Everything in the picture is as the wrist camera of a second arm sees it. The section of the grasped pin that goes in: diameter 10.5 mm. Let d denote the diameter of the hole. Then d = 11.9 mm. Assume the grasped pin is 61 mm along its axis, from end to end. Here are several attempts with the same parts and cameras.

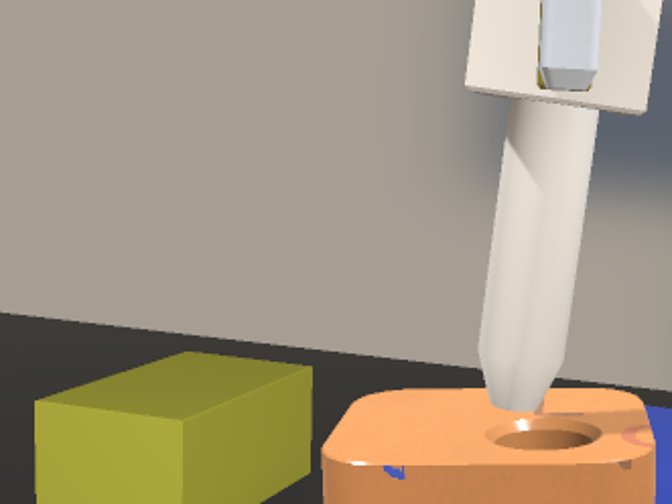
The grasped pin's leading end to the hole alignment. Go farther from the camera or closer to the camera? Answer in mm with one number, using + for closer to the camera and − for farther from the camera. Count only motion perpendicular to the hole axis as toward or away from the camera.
2.7
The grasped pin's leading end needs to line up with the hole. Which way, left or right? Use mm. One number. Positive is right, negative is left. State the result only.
3.5
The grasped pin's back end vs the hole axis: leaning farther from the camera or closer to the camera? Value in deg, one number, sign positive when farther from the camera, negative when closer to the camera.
0

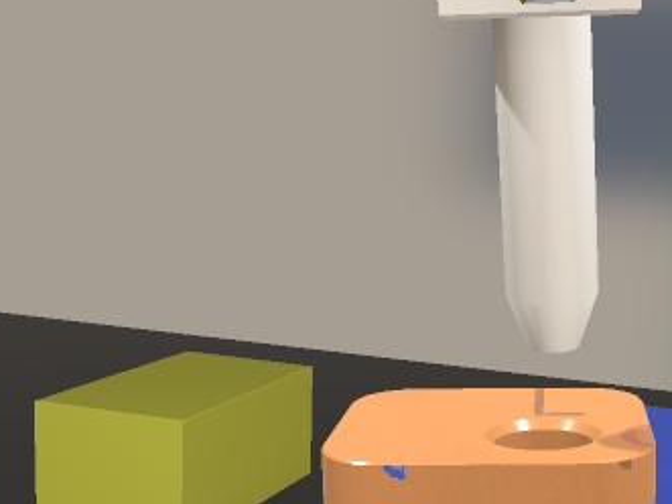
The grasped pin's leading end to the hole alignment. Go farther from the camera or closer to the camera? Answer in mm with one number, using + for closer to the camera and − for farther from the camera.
-5.3
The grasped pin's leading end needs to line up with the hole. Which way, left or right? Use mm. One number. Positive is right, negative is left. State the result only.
-1.3
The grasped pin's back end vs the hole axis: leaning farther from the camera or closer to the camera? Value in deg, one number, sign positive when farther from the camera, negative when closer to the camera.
-5

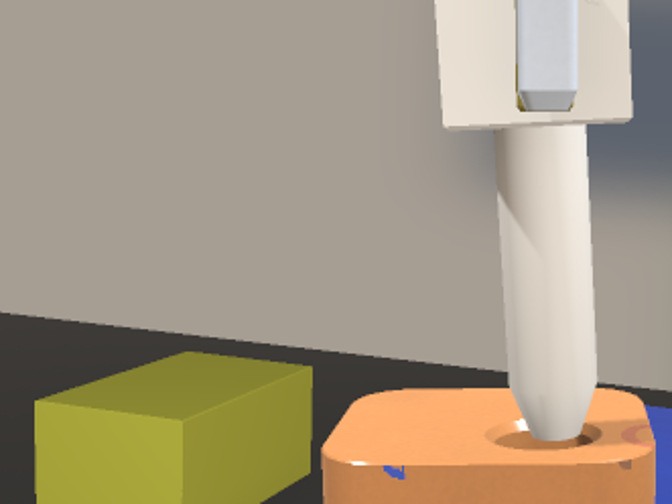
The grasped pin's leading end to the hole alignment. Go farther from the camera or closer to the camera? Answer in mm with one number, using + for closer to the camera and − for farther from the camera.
-1.1
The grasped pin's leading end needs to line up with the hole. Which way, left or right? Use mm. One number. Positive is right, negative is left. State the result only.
-1.5
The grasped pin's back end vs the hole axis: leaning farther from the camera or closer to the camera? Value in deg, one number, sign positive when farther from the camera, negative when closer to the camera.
-1

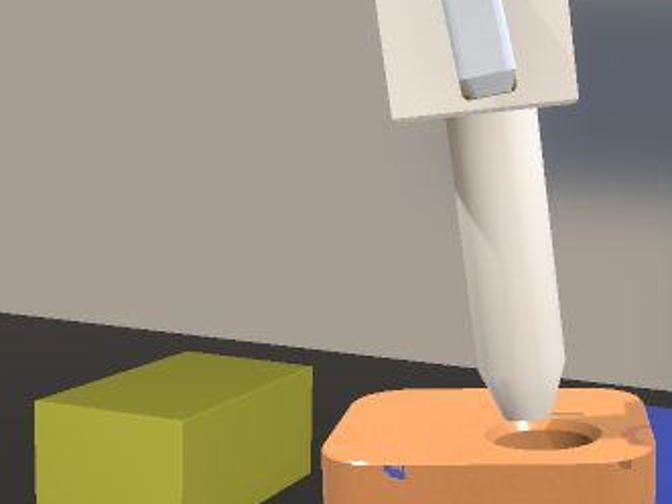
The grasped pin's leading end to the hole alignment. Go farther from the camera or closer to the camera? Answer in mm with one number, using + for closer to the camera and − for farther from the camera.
1.1
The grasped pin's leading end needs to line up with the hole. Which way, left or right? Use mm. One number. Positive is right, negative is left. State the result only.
1.8
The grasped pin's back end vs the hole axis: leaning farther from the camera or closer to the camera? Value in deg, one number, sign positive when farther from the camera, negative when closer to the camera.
-3

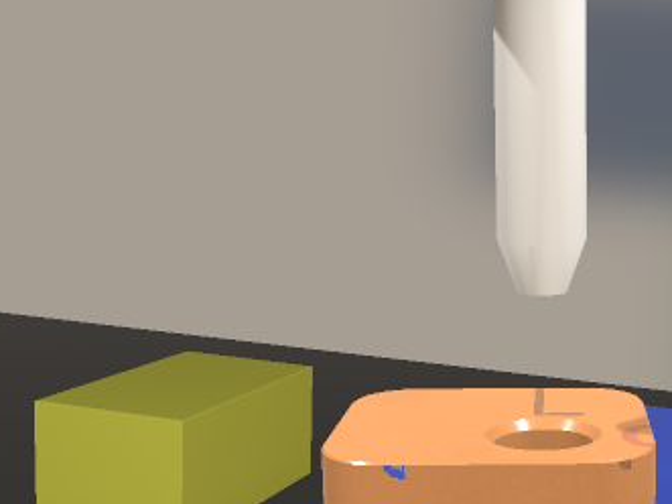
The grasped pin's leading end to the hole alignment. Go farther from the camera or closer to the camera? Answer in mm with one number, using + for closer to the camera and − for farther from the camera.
0.0
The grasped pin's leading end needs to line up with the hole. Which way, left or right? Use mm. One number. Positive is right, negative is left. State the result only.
0.0
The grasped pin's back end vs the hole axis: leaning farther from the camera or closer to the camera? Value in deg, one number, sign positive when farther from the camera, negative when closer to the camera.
0

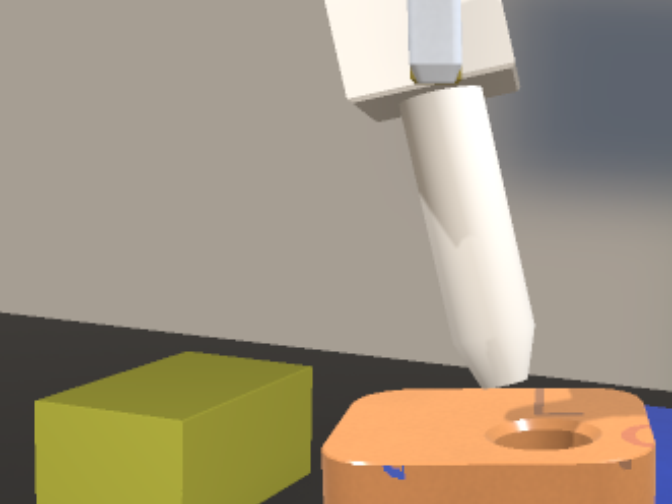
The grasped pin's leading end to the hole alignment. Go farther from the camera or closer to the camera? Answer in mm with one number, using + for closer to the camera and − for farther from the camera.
7.1
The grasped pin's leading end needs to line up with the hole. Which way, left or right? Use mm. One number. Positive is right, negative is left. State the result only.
4.6
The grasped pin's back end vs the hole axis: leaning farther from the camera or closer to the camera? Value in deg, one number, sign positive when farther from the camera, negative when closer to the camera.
8

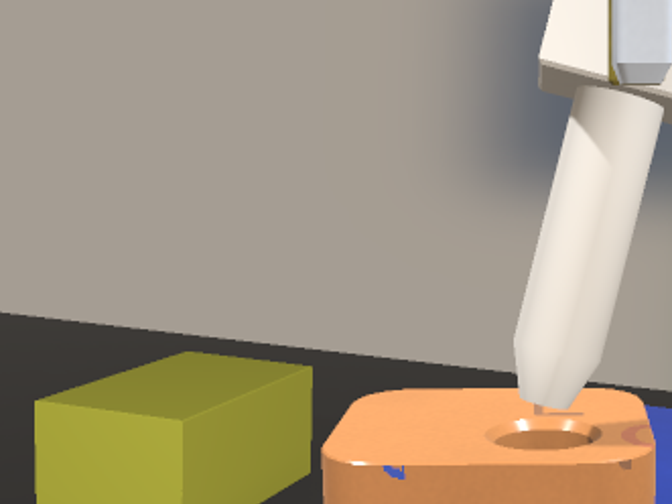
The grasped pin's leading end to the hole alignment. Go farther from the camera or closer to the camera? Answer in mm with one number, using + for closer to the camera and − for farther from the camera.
-3.0
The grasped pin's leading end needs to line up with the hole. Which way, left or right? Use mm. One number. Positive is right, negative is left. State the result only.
-0.1
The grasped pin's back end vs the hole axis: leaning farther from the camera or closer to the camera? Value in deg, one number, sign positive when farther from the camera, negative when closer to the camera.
8

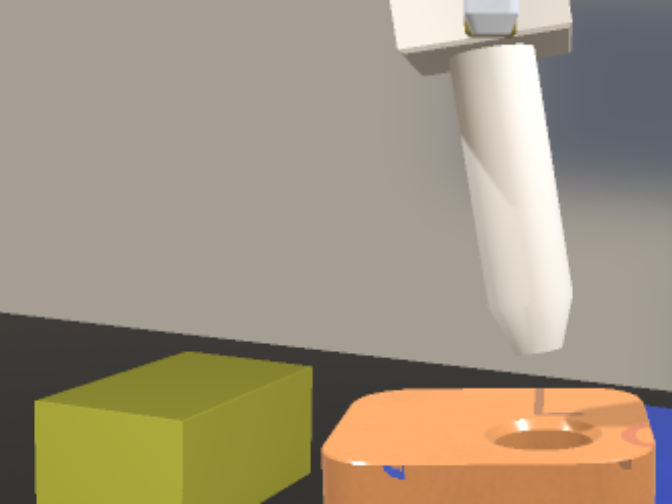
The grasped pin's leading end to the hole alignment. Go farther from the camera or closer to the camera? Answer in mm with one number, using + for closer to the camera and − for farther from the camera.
4.8
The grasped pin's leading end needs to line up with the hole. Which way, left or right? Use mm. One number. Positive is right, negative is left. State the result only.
0.5
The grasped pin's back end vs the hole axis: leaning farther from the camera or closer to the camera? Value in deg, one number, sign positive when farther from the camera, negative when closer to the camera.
6
